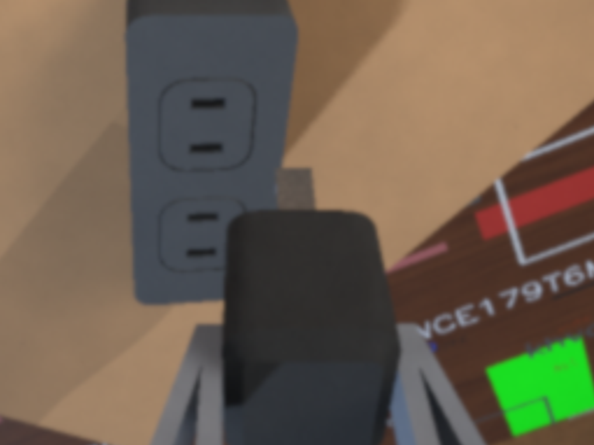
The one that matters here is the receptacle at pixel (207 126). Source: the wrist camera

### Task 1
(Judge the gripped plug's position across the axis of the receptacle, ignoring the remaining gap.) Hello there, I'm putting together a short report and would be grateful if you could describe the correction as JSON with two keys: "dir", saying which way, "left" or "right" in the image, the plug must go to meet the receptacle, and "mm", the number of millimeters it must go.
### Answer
{"dir": "left", "mm": 14.1}
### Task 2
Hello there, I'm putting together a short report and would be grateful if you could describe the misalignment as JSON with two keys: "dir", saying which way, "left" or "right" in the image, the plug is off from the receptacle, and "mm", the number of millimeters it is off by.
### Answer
{"dir": "right", "mm": 14.1}
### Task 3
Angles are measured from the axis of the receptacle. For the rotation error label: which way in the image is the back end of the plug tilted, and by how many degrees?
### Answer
Left, 7°
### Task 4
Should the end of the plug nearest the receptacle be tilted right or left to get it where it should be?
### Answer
left
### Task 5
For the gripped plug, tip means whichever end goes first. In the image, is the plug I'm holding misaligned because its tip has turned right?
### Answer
Yes
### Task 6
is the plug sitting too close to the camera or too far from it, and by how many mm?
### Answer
too close to the camera, 5.1 mm
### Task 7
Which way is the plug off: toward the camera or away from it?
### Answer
Toward the camera, 5.1 mm.
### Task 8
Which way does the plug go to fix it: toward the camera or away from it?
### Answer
Away from the camera, 5.1 mm.
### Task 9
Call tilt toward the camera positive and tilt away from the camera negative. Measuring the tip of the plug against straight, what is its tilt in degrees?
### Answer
-2°
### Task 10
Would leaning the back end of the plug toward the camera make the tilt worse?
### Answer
Yes
